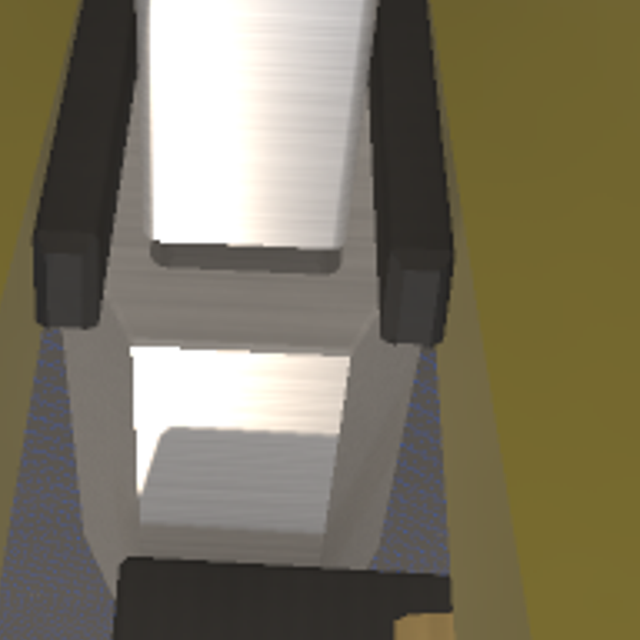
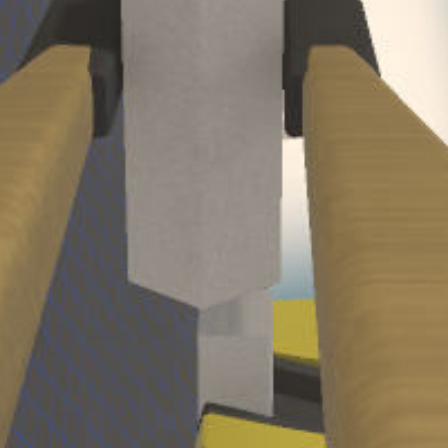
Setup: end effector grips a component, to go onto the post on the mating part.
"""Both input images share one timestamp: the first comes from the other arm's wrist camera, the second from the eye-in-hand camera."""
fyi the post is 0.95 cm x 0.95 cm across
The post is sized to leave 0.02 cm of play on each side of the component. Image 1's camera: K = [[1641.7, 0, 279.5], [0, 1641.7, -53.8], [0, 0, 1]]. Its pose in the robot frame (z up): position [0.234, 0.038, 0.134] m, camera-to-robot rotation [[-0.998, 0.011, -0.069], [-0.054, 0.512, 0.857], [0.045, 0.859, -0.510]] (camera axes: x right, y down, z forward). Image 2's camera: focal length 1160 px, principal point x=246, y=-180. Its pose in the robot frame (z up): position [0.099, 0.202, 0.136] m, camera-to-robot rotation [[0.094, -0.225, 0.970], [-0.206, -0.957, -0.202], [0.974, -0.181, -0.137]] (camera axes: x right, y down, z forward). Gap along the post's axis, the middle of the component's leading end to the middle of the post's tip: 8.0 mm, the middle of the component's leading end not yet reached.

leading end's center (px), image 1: x=249, y=190
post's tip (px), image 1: x=248, y=160
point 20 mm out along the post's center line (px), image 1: x=238, y=365
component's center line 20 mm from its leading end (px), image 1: x=239, y=373
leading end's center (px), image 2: x=206, y=257
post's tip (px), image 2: x=235, y=312
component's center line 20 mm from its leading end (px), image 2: x=205, y=113
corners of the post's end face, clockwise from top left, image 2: x=200, y=288, x=272, y=289, x=273, y=336, x=197, y=336
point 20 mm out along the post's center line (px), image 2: x=235, y=171
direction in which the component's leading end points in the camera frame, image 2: [0.00, 0.97, 0.23]
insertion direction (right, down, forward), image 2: [0.00, 0.97, 0.23]
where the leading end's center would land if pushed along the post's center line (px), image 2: x=207, y=312
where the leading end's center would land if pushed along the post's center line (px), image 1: x=254, y=99
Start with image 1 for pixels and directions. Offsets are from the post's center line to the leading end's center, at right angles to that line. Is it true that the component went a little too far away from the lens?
Yes
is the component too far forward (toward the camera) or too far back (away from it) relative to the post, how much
too far back, 3.7 mm
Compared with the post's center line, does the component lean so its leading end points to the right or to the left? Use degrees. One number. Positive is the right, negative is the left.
0
